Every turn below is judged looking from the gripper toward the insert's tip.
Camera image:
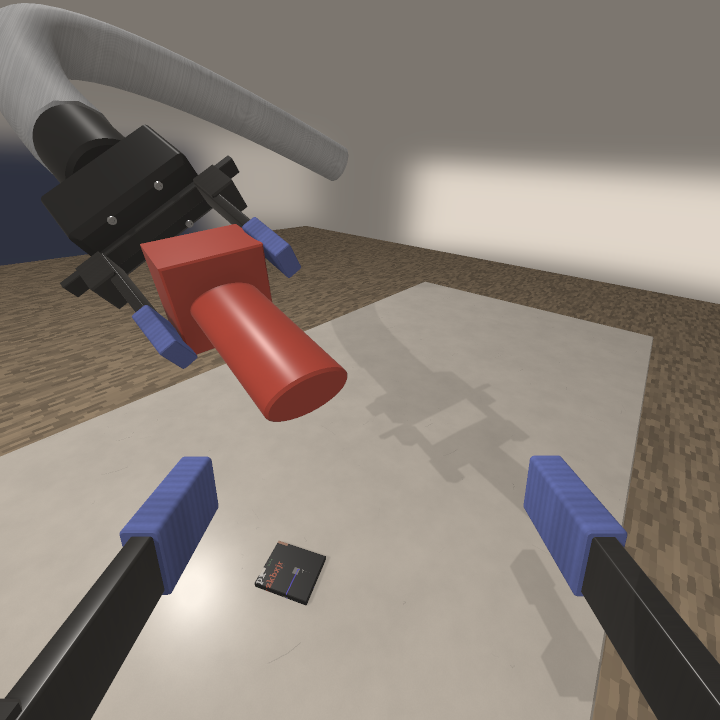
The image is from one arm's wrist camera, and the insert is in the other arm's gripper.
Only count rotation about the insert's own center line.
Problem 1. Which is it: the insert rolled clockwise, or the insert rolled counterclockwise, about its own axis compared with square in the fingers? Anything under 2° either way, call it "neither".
Counterclockwise
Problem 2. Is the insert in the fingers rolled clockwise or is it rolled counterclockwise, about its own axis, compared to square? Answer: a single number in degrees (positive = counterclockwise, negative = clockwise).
26
